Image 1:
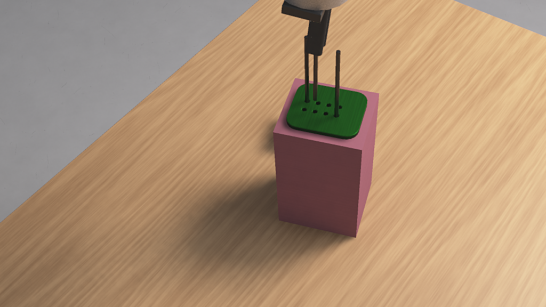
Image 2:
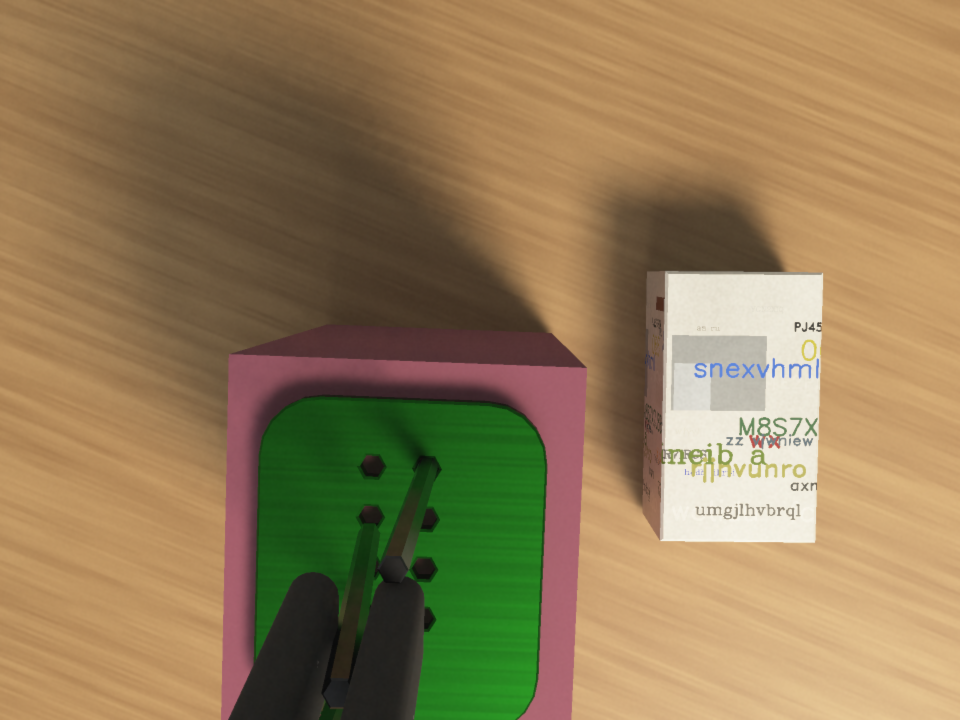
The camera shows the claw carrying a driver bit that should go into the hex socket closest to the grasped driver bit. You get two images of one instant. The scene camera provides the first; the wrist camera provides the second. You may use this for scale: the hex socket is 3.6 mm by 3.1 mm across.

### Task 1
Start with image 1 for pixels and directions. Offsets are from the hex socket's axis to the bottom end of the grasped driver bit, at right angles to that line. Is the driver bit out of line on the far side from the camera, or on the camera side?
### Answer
On the far side from the camera, 0.9 mm.
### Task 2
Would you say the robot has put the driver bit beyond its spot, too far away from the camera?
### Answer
Yes
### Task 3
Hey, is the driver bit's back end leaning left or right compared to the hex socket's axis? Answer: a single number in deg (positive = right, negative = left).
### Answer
1
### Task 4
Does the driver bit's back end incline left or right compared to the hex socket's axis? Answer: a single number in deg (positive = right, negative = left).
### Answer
1
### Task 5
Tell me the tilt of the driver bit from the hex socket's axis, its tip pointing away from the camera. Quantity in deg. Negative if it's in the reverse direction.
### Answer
-4
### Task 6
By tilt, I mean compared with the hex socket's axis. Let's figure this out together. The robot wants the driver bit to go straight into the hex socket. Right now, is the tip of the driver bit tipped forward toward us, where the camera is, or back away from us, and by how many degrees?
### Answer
Forward toward us, 4 degrees.
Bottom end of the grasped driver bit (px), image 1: (315, 99)
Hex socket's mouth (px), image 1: (314, 111)
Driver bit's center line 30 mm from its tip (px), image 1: (315, 65)
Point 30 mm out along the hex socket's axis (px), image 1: (314, 79)
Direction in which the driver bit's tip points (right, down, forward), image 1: [0.02, 0.69, 0.72]
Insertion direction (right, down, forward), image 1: [0.04, 0.65, 0.76]
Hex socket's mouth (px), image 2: (370, 517)
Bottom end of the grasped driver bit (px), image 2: (369, 532)
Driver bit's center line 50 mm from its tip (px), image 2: (347, 649)
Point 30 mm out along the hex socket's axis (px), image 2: (344, 568)
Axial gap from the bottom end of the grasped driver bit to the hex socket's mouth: 10.2 mm
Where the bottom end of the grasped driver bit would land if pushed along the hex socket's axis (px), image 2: (376, 517)
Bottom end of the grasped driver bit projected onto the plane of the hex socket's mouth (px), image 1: (315, 110)
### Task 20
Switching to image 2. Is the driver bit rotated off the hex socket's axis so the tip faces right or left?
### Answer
Left
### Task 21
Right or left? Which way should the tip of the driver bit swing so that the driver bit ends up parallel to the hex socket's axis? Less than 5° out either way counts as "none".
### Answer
none
